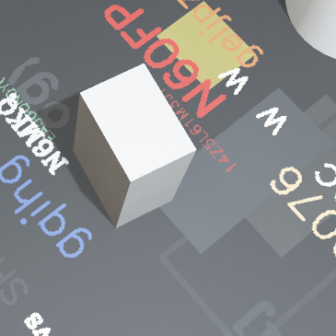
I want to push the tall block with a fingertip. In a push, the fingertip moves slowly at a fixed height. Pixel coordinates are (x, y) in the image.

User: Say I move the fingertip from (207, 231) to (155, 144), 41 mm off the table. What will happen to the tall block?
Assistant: It slides, and turns counterclockwise by about 45° (seen from above).
